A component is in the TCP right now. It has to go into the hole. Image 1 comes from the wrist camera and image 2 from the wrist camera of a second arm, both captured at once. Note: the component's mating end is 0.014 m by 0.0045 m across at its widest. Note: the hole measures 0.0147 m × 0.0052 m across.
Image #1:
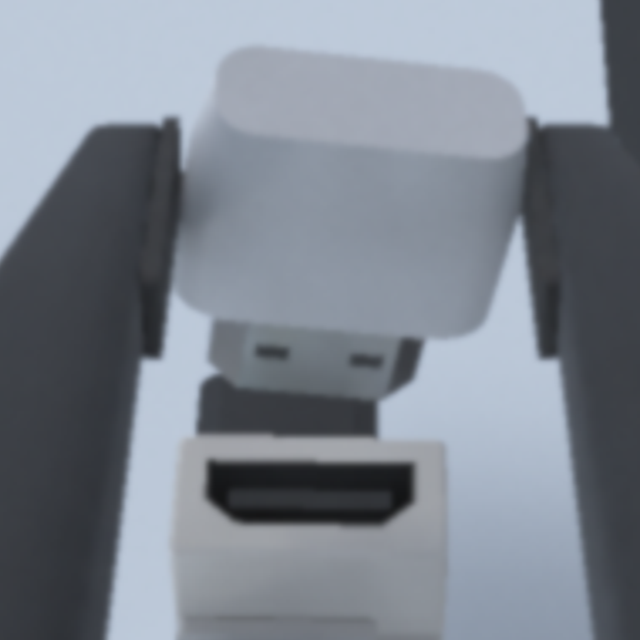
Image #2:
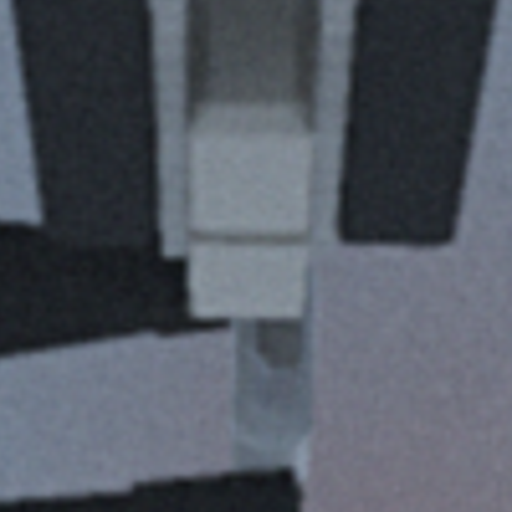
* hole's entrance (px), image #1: (310, 492)
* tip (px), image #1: (310, 367)
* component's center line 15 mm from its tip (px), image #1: (343, 222)
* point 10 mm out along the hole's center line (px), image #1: (308, 405)
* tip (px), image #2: (275, 302)
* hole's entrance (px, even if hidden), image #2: (248, 228)
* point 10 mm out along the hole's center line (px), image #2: (247, 299)
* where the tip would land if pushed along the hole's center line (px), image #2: (278, 228)
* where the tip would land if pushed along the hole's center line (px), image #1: (311, 459)

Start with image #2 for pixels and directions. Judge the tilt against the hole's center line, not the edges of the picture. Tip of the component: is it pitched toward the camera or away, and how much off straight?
Toward, 9°

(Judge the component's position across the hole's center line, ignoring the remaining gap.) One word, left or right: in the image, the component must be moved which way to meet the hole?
left

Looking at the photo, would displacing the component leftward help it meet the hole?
Yes
